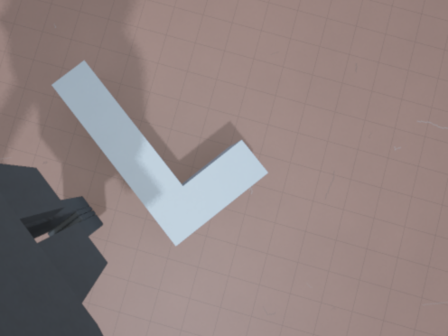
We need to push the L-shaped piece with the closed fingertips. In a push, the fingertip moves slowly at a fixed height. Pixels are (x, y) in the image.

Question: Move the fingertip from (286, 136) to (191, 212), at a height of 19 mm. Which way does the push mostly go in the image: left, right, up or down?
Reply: left

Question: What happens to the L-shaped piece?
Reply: It slides, and turns clockwise by about 30° (seen from above).
